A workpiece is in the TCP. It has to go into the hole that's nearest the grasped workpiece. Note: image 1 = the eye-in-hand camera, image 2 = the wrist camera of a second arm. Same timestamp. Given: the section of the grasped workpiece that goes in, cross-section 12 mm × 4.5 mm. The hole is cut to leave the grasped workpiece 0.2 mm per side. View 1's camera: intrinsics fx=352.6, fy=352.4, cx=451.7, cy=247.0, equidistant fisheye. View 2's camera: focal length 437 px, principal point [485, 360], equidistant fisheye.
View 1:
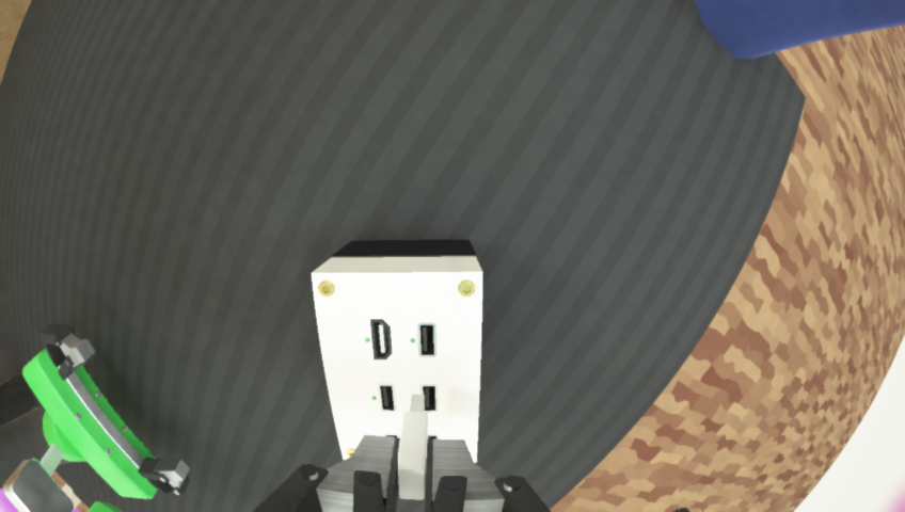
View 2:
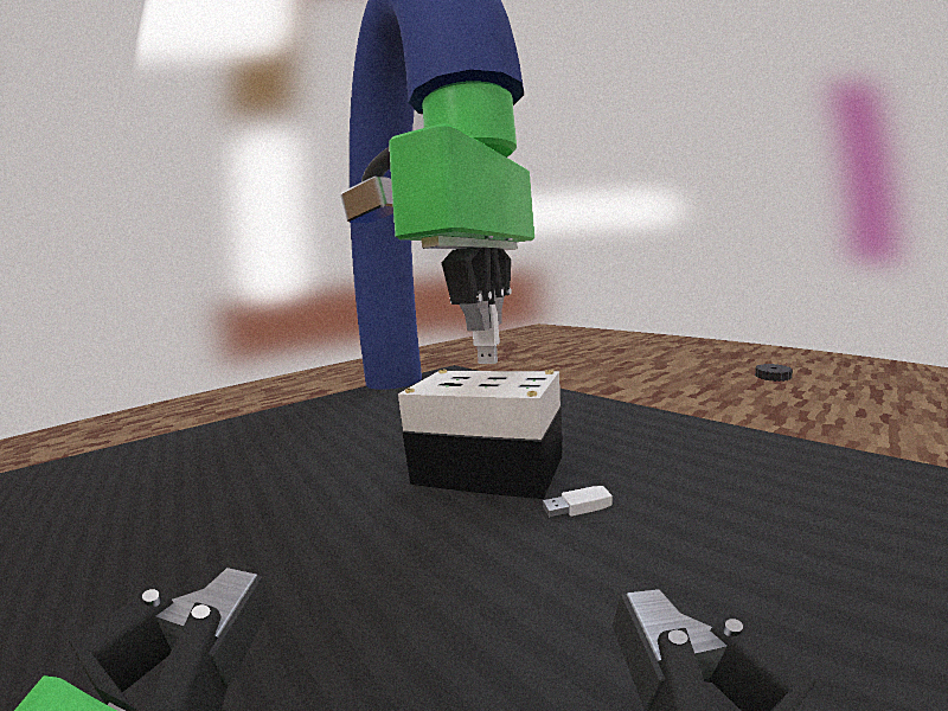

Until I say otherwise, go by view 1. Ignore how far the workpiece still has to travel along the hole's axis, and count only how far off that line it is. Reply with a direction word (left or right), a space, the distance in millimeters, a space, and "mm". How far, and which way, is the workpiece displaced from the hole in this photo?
left 4.2 mm

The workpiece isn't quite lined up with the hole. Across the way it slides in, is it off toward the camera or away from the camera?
toward

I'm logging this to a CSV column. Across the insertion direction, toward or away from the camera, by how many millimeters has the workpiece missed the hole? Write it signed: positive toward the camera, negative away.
3.9
